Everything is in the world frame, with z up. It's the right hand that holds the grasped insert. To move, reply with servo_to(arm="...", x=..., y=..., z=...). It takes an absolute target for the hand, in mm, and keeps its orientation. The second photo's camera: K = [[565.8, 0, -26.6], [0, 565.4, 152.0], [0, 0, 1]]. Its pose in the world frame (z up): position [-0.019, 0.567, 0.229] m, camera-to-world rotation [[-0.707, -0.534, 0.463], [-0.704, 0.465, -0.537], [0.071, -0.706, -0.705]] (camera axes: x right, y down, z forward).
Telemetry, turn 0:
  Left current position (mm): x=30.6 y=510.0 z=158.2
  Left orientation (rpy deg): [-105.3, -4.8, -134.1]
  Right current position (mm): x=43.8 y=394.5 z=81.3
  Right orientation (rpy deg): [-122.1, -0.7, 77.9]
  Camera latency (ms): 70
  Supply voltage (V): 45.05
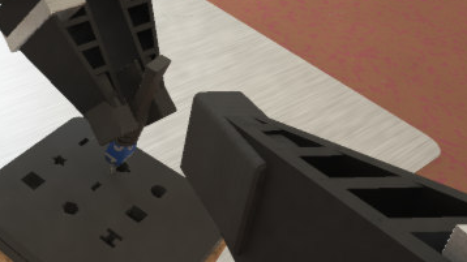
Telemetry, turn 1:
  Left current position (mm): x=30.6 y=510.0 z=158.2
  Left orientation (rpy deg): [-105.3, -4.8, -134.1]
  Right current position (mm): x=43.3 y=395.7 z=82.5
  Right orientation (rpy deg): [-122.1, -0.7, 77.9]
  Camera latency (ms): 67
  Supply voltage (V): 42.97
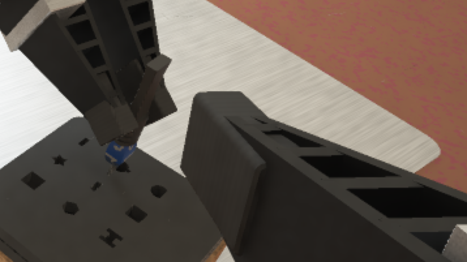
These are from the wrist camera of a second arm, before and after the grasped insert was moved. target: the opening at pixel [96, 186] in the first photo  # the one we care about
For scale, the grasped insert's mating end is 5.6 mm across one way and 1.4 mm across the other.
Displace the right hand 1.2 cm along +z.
servo_to(arm="right", x=43.3, y=395.7, z=94.5)
